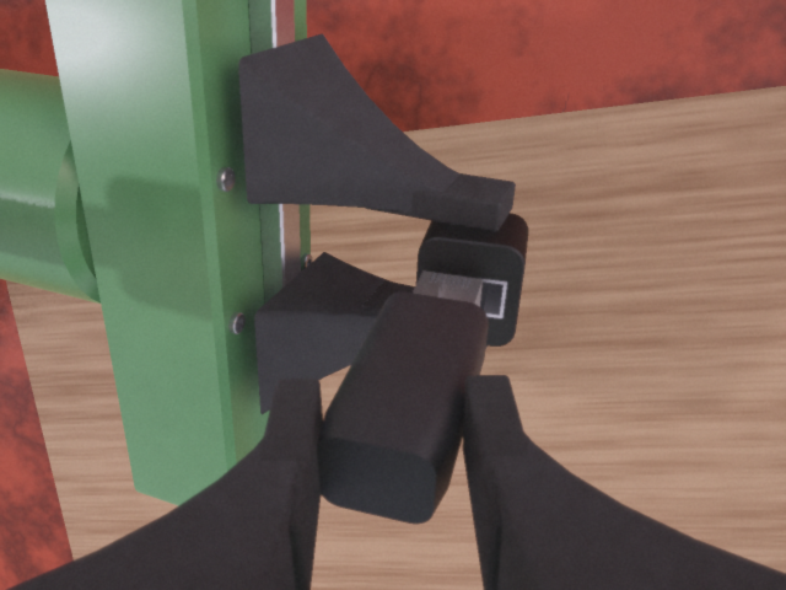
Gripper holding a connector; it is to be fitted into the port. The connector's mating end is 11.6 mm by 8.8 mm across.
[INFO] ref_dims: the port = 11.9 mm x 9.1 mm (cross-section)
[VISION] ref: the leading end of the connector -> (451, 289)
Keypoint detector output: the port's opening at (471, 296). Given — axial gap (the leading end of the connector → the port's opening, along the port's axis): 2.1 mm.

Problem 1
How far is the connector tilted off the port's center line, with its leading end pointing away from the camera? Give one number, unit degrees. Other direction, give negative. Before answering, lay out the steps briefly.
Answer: If it were straight, the connector would be seen about 28° from end-on
It's seen about 32° from end-on
Its rear end leans 32 - 28 = 4° farther from the camera, so its leading end points closer to the camera
So: -4
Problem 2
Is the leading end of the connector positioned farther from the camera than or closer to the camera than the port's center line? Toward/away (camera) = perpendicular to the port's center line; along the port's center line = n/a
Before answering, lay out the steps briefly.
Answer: Leading end at (451, 289), port at (471, 296)
Gap along the axis ≈ 2.1 mm
Pushed straight in, it lands at (453, 284)
Its miss has a component of 6.5 px closer to the camera
Scale that way ≈ 4.47 px/mm
Offset = 6.5 / 4.47 = 1.5 mm
So: closer
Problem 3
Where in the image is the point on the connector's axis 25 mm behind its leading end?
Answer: (422, 362)
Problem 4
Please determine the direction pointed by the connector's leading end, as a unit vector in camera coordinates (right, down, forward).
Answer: [0.27, -0.50, 0.82]
